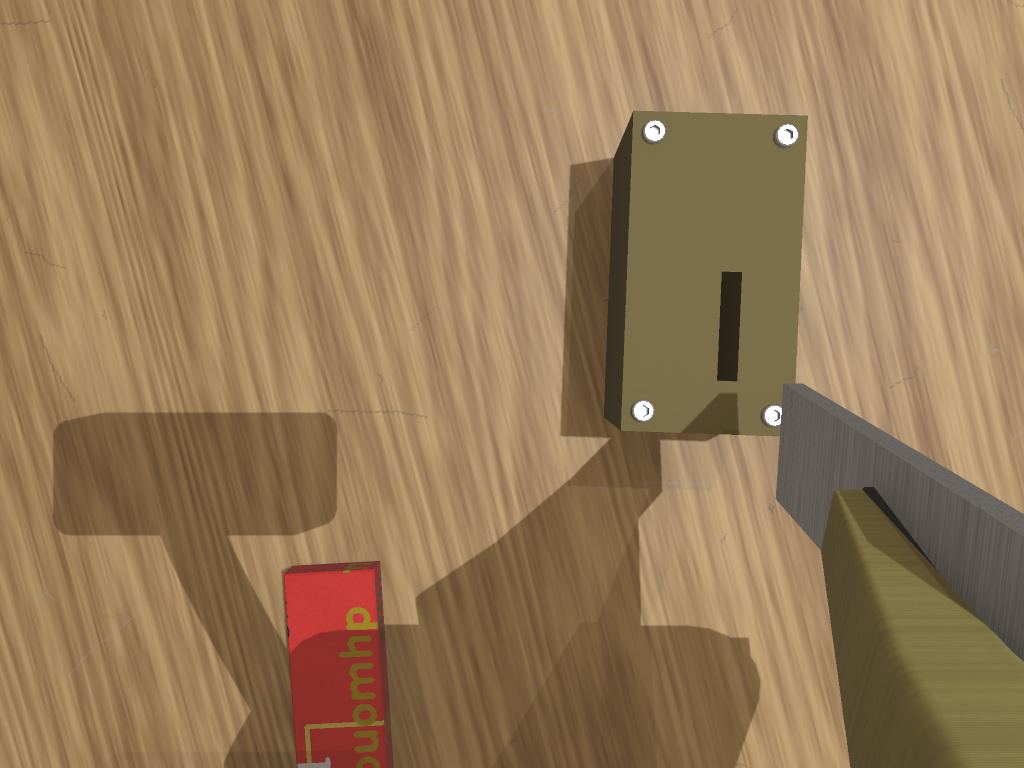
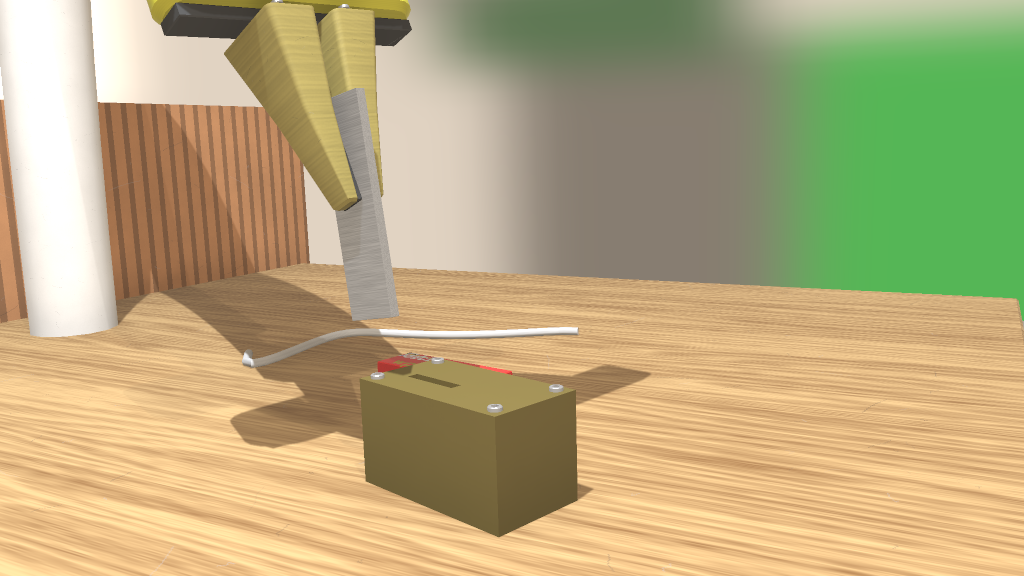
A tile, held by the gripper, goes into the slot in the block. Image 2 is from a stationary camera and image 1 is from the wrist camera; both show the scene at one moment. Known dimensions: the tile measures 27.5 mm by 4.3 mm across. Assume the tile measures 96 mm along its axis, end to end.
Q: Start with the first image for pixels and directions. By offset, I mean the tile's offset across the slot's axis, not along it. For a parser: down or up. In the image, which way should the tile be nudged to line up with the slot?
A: up

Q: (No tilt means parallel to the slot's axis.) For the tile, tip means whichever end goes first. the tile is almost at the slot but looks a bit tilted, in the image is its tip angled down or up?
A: its tip is angled up.

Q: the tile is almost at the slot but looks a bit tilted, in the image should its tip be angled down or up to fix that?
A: its tip should be angled down.

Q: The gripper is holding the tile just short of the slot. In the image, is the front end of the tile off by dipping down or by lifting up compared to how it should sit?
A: up

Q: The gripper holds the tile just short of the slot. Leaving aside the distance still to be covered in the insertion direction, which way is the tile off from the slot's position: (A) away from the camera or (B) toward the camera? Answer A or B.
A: A

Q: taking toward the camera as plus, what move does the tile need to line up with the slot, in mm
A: +10 mm

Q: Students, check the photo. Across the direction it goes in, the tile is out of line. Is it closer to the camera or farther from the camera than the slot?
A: Farther

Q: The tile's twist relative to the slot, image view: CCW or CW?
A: CCW

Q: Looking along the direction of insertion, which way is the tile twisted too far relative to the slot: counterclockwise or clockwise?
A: counterclockwise

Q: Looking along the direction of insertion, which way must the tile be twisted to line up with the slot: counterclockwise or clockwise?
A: clockwise
